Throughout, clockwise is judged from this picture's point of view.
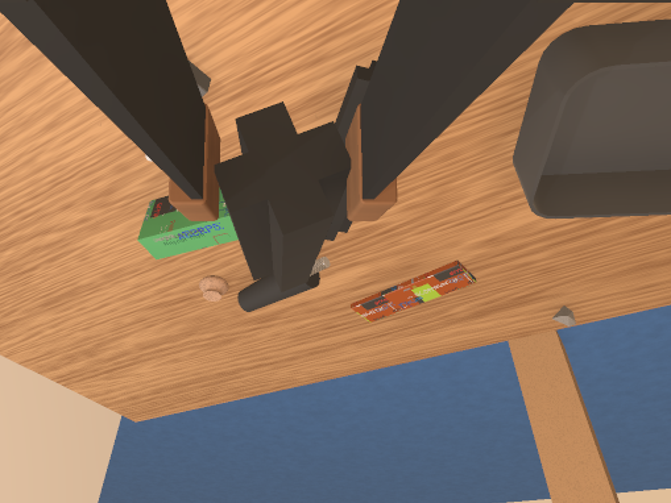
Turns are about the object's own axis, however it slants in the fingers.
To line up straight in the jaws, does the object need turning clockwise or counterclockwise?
clockwise

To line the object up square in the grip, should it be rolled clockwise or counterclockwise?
clockwise
